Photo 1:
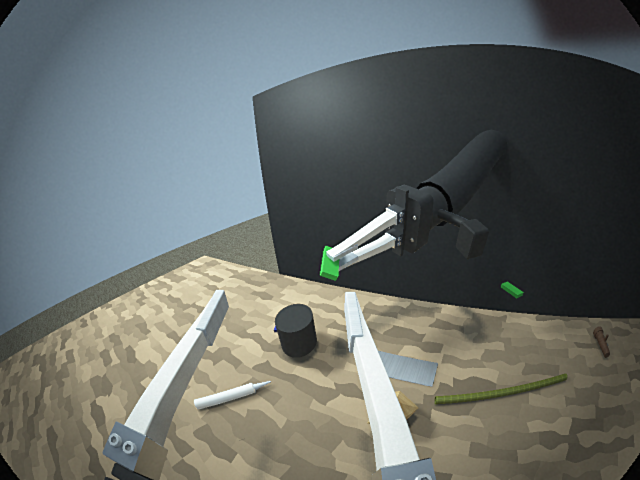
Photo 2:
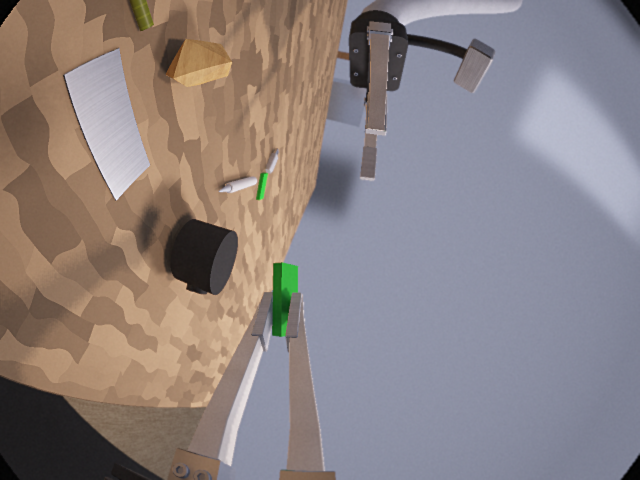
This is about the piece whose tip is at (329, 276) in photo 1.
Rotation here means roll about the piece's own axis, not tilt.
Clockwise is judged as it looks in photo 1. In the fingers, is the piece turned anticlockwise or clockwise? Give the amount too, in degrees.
Clockwise, 27°
